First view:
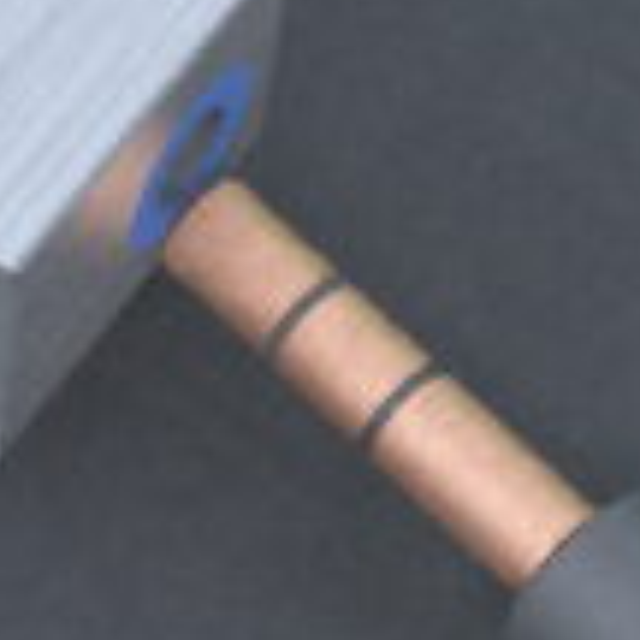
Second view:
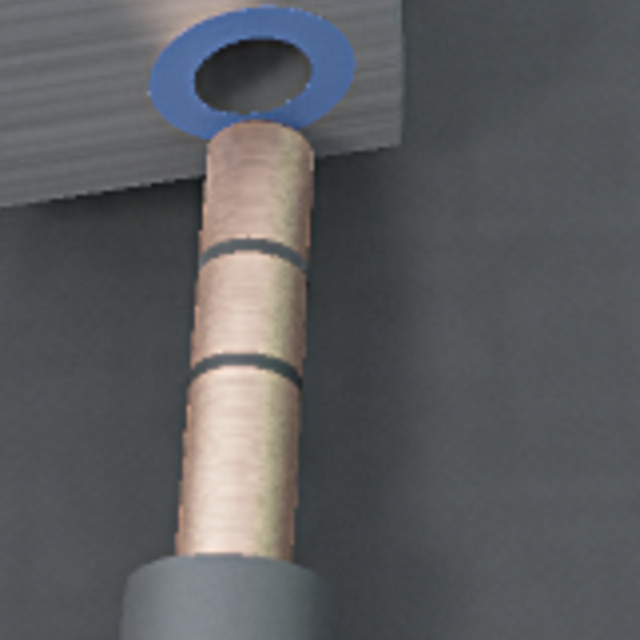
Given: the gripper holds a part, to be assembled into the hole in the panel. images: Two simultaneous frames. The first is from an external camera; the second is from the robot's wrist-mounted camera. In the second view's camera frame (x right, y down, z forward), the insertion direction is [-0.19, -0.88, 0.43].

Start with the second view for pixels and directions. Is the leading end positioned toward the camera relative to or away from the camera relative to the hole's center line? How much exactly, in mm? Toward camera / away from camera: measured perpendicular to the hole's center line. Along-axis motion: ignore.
Away, 5.4 mm
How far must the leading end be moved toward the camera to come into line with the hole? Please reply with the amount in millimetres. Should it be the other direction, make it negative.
5.4
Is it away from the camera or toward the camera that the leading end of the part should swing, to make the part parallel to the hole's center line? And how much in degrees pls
0 degrees
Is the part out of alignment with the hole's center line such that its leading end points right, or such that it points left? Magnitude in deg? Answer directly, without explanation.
Right, 12 degrees
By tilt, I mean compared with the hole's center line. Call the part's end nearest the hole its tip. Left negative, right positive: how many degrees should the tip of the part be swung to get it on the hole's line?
-12°
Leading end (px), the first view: (191, 212)
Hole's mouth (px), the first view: (190, 156)
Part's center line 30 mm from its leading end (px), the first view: (575, 570)
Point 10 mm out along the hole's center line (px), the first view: (340, 249)
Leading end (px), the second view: (262, 140)
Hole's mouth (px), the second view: (253, 76)
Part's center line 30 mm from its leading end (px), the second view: (231, 596)
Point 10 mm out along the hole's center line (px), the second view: (280, 217)
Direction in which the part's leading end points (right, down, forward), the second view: [0.02, -0.90, 0.43]
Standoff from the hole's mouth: 0.6 mm
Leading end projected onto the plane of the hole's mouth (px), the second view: (260, 132)
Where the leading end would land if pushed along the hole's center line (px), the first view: (182, 206)
